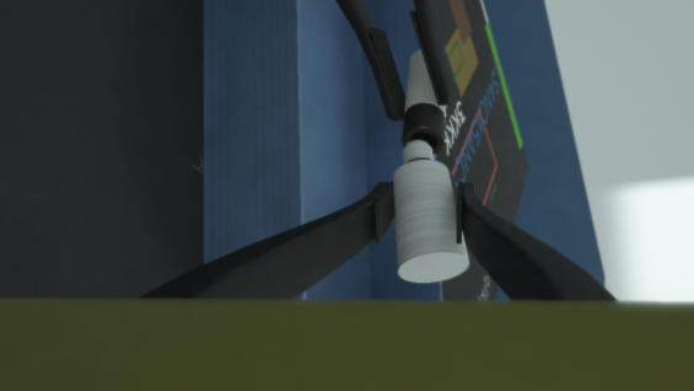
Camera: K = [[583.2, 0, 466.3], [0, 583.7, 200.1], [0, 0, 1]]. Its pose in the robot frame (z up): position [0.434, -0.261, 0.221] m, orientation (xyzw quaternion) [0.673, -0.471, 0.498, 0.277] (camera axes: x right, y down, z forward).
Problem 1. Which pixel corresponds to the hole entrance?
(423, 142)
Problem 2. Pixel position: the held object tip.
(416, 147)
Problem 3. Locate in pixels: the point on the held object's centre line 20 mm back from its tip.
(425, 210)
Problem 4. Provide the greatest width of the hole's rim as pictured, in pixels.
28
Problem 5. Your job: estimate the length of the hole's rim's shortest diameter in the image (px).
19
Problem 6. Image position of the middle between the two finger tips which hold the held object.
(427, 197)
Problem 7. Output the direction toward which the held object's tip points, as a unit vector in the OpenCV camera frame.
[-0.16, -0.86, 0.49]
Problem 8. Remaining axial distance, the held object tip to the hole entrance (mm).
10.9 mm
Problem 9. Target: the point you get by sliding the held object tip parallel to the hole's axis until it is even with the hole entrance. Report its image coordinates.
(419, 119)
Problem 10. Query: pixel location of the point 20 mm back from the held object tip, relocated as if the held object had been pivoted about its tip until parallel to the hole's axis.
(412, 205)
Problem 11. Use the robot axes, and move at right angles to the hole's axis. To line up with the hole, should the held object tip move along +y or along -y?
-y
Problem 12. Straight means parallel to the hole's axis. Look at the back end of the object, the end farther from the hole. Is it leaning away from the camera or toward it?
Away
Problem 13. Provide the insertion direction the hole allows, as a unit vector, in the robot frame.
[0.97, -0.20, -0.13]
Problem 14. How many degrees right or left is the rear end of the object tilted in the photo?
10° right.
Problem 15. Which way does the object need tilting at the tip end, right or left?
Right
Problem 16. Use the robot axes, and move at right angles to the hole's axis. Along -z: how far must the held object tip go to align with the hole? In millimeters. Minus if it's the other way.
2.6
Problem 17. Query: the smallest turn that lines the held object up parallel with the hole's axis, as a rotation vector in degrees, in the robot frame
[-3, -6, -10]
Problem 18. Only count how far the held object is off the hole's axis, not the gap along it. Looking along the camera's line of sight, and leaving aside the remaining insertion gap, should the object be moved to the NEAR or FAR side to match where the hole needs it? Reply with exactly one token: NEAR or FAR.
FAR
